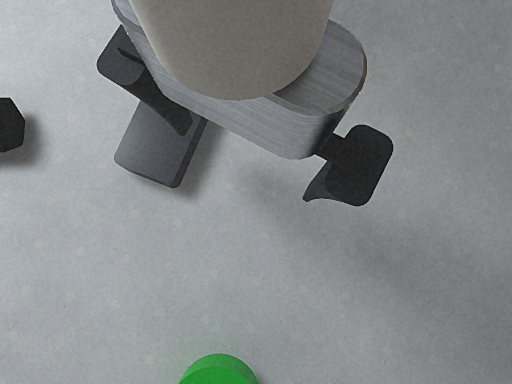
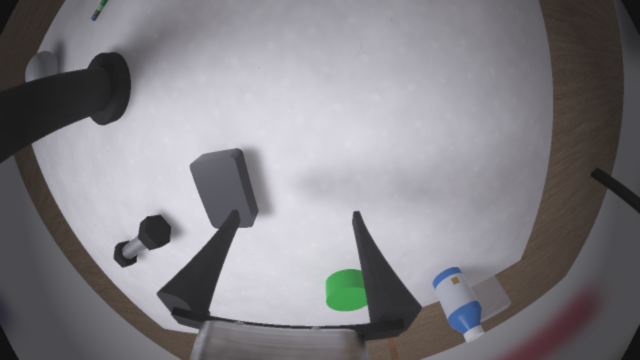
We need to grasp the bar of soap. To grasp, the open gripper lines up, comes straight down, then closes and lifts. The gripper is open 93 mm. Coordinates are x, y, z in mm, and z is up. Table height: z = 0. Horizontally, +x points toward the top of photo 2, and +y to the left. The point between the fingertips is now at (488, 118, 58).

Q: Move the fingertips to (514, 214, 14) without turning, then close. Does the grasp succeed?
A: Yes

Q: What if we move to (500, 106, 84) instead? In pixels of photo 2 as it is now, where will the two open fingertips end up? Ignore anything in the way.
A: (242, 223) and (376, 223)

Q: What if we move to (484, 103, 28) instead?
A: (264, 201) and (363, 201)

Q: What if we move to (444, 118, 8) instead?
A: (259, 221) and (342, 222)

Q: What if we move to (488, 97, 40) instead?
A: (267, 204) and (372, 204)

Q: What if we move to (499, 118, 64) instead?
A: (234, 208) and (354, 210)

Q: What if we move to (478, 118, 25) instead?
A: (250, 204) and (346, 205)

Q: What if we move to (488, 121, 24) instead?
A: (247, 195) and (344, 196)
